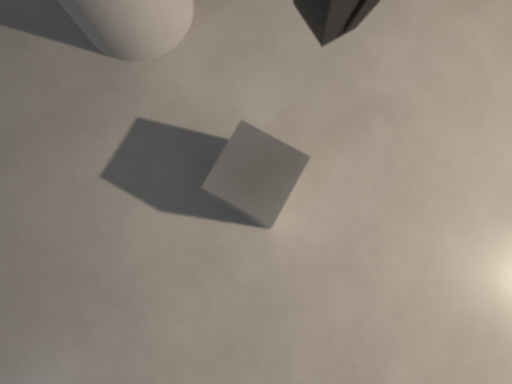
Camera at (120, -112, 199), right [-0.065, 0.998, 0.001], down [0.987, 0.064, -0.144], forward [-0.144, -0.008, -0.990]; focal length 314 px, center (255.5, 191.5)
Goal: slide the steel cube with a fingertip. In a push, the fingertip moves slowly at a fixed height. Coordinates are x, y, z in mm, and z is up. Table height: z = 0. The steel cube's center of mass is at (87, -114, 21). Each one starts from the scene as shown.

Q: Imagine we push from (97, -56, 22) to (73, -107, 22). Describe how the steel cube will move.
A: It slides, and turns counterclockwise by about 50° (seen from above).

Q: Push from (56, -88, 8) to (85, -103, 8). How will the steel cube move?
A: It slides, and turns clockwise by about 30° (seen from above).

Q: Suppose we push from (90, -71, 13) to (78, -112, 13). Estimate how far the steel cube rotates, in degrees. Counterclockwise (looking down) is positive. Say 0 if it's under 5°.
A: 43
